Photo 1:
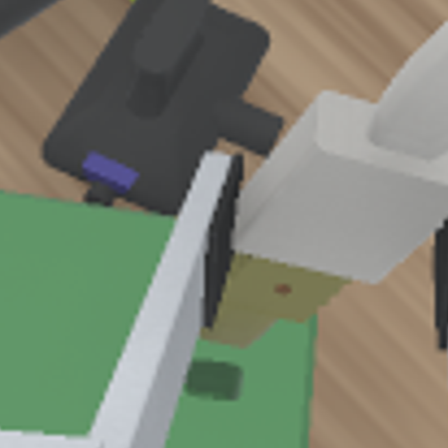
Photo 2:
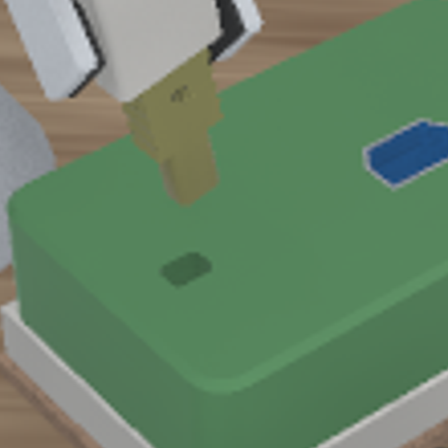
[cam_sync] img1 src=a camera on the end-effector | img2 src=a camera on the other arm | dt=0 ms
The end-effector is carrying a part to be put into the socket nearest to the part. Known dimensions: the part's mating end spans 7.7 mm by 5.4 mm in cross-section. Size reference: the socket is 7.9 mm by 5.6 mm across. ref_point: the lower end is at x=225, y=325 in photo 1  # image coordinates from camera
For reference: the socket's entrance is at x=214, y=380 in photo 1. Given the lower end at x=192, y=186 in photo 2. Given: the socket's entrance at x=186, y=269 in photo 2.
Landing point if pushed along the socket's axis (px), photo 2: x=194, y=269
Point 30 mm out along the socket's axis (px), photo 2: x=182, y=111
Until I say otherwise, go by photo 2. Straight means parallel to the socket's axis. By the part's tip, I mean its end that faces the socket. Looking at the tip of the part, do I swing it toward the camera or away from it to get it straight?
Toward
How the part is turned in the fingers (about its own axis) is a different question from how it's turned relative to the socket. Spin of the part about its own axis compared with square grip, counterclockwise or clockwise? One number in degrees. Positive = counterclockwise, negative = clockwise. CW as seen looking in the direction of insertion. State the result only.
3.3
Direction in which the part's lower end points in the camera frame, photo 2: [0.14, 0.52, 0.84]
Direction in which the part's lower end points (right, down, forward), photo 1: [-0.41, 0.50, 0.76]
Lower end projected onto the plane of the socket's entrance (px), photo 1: x=208, y=372
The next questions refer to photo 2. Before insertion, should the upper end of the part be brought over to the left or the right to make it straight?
right
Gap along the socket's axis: 16 mm
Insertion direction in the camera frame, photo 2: [-0.02, 0.65, 0.76]
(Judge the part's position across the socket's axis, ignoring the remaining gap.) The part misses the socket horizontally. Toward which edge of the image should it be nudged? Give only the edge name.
left
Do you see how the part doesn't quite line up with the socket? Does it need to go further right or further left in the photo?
It needs to go further left.
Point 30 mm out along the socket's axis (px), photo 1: x=248, y=288
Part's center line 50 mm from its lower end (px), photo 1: x=405, y=138
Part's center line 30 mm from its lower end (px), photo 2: x=154, y=36
